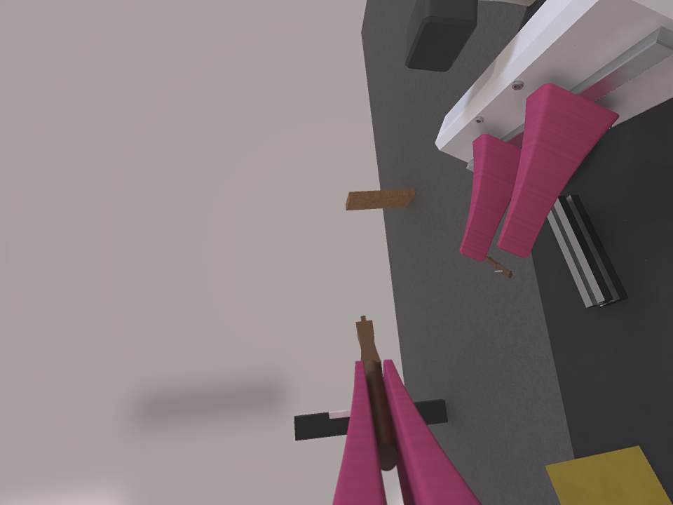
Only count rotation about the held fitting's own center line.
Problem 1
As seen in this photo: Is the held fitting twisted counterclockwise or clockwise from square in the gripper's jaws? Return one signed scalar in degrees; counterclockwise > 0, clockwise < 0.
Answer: 5
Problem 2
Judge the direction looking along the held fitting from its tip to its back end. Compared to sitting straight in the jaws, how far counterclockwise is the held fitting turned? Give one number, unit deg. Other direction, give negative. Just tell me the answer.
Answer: -5
